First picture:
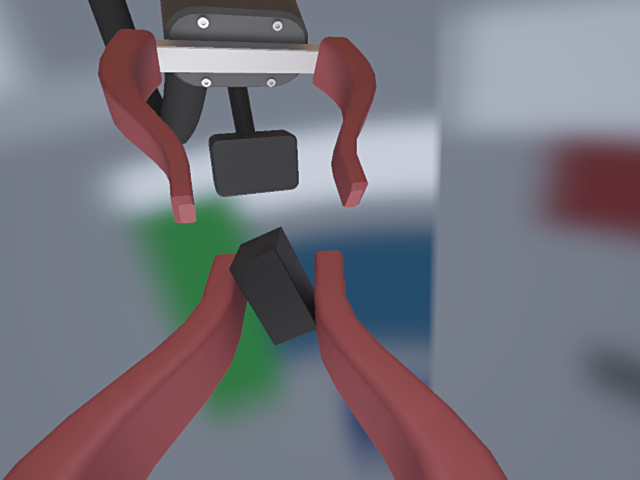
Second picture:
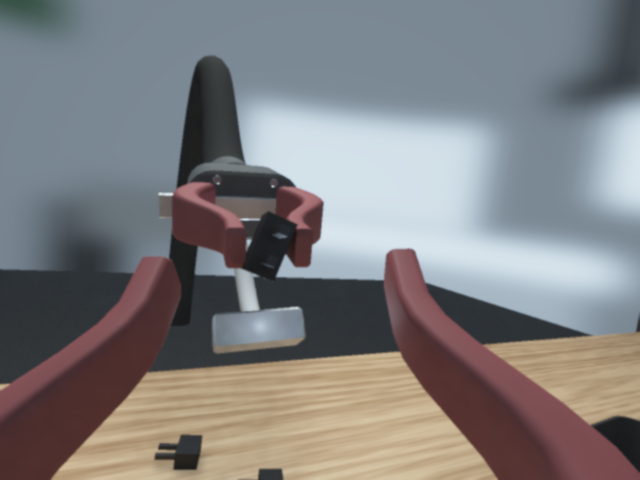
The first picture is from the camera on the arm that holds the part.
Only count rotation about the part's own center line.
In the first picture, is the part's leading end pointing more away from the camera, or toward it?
away
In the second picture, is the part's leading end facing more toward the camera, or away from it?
toward
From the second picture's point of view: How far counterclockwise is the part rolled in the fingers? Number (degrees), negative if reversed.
-23
